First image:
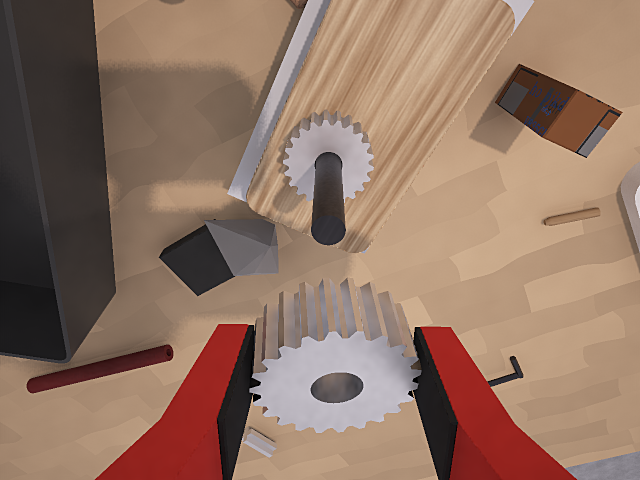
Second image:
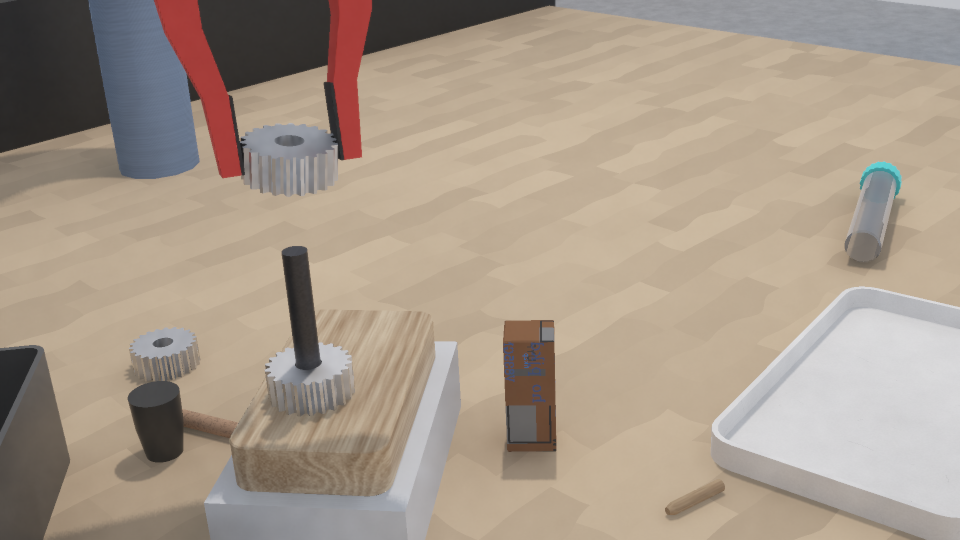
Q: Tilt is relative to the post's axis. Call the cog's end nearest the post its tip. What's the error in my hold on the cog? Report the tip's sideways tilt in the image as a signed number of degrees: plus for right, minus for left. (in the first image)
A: -5.0°
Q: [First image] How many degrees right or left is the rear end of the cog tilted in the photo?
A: 5.0° right.
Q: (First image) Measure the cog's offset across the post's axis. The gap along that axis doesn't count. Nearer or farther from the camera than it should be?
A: farther
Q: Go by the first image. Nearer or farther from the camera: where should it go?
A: nearer
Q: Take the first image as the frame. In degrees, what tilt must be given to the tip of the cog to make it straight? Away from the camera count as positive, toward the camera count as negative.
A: +5.4°
